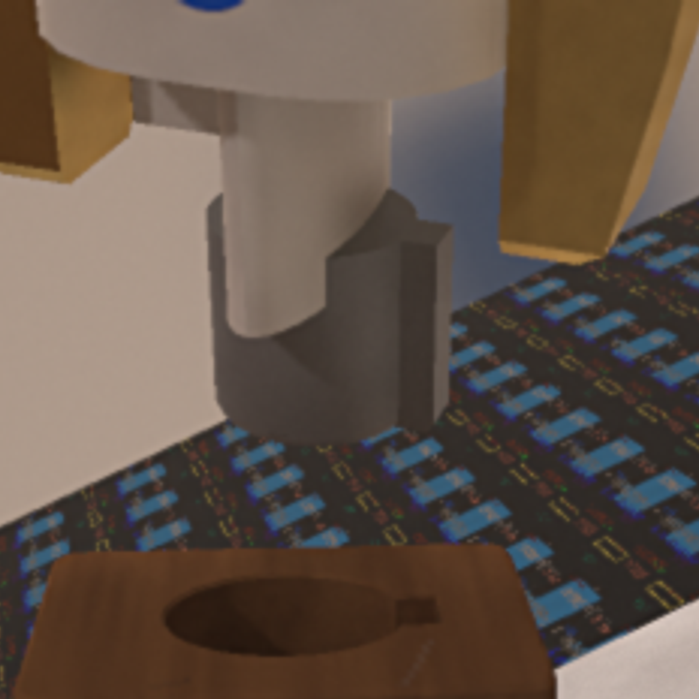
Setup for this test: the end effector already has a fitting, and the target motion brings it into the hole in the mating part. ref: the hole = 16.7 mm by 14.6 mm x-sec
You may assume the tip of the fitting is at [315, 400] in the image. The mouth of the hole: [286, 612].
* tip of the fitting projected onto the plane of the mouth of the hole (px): [319, 549]
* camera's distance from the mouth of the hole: 12.0 cm
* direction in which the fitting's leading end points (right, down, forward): [-0.04, 0.78, 0.62]
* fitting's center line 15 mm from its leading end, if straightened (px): [308, 158]

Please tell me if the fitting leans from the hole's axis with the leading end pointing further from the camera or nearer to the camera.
further
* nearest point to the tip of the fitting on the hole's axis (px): [280, 451]
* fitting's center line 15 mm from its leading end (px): [311, 173]
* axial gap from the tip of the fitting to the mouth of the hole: 10.0 mm

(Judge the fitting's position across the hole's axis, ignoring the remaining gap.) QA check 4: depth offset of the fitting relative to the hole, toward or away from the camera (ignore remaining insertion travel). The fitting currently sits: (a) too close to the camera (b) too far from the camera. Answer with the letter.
b
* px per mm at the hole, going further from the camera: 5.6

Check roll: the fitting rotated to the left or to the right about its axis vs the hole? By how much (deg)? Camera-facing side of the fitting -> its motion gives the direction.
left, 22 degrees

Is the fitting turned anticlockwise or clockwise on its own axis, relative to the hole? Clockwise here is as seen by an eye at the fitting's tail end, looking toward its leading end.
clockwise
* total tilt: 14 degrees
